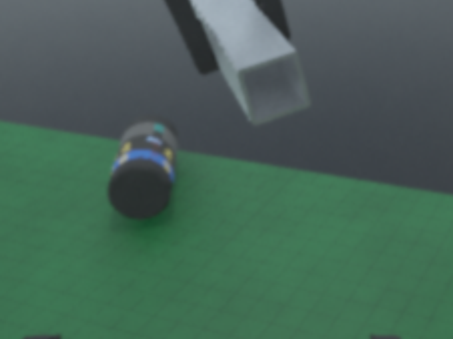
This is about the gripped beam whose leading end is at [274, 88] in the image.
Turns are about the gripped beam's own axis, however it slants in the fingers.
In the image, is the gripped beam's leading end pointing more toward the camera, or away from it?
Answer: toward
